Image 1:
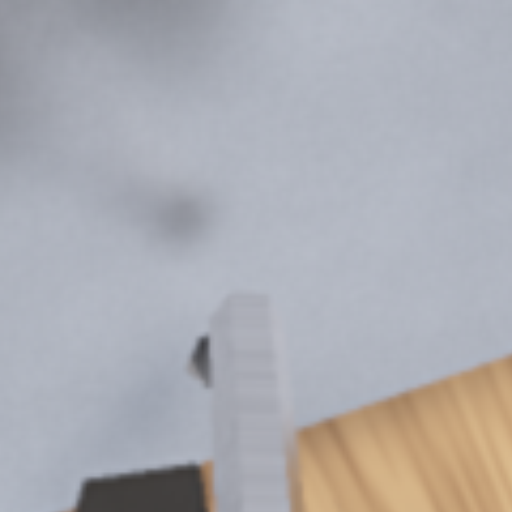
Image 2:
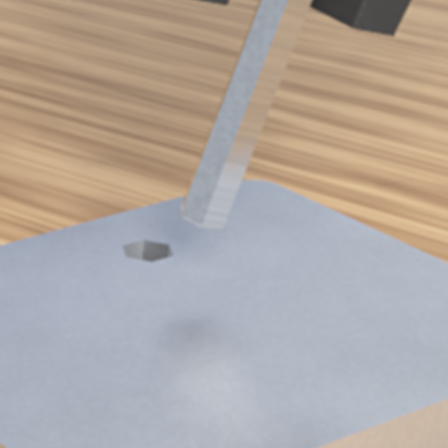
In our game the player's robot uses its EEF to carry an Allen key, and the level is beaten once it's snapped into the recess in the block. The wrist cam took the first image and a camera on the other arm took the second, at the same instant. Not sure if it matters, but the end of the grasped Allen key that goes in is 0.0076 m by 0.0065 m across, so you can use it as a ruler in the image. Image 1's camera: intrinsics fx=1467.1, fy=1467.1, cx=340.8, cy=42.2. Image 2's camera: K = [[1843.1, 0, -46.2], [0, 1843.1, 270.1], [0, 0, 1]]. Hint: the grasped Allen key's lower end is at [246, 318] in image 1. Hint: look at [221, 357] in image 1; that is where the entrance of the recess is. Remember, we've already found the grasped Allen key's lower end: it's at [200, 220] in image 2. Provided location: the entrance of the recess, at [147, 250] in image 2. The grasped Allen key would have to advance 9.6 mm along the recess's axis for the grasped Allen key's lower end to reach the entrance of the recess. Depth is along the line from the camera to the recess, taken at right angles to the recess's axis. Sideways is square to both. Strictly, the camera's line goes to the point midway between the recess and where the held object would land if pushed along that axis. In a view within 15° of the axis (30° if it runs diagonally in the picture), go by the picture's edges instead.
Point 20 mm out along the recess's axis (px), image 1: [287, 478]
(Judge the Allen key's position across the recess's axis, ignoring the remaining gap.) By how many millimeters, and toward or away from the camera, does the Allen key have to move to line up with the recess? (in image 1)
11.7 mm away from the camera.
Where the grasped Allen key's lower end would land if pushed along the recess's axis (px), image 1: [215, 266]
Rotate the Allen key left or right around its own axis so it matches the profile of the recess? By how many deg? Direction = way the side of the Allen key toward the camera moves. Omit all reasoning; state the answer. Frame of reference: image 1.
Left, 12 deg
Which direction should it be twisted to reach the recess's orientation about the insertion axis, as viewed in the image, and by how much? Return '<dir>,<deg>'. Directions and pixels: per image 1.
counterclockwise,12
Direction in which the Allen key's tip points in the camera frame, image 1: [-0.10, -0.39, 0.92]
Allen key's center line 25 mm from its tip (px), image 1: [258, 481]
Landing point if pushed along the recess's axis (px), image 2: [196, 280]
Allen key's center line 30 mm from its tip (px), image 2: [274, 29]
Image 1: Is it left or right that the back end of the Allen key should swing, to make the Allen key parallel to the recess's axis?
Right
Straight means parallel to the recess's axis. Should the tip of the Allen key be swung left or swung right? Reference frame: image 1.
It should be swung left.
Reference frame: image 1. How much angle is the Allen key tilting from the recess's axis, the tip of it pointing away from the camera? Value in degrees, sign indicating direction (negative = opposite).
11
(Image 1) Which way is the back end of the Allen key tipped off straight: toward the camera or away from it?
The back end is tipped toward the camera.
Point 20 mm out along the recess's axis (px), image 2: [153, 129]
